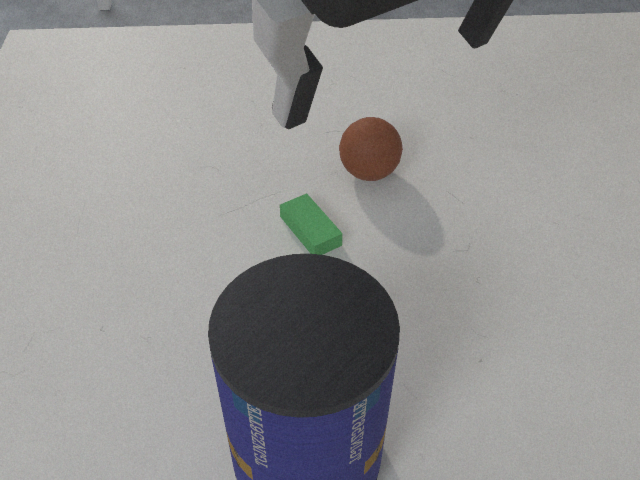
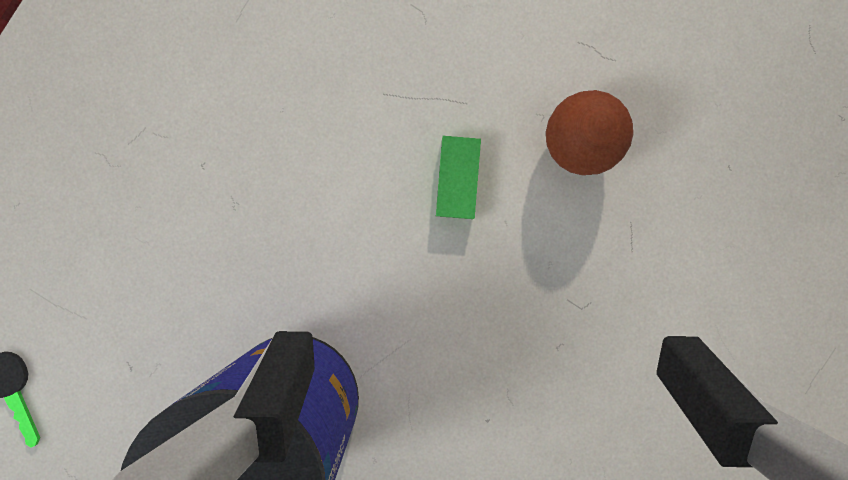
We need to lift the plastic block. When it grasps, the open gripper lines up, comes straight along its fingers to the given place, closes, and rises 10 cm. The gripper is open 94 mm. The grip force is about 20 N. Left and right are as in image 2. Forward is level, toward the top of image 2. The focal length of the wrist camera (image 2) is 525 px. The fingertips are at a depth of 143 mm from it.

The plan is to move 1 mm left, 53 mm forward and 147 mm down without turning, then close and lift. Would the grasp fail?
No
